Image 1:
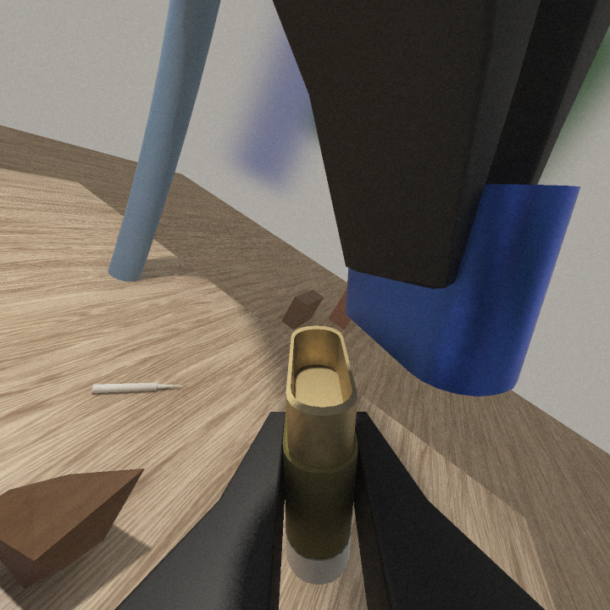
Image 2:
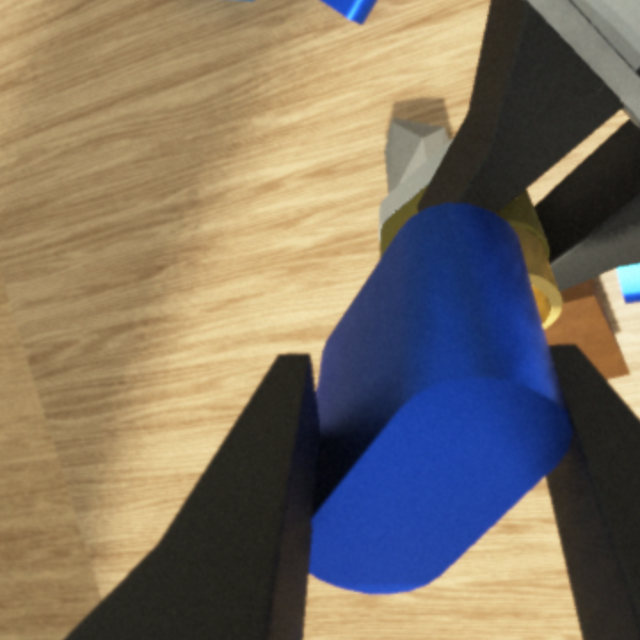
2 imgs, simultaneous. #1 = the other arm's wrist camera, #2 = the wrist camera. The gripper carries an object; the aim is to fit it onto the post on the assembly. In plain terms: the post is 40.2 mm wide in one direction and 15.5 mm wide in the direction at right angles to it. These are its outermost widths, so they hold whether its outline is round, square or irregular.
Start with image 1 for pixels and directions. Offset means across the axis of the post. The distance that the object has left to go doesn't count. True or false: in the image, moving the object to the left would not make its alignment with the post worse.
True

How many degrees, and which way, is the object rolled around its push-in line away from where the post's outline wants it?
17° counterclockwise.

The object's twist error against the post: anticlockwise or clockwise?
The twist error is anticlockwise.

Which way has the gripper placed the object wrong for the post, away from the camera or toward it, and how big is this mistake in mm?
Toward the camera, 0.6 mm.

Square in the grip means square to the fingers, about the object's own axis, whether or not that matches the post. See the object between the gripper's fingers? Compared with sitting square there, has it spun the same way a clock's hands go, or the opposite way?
It has spun the same way as a clock's hands, by 29°.

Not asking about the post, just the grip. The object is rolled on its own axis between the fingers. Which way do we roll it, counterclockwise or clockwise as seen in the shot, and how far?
Counterclockwise, 29°
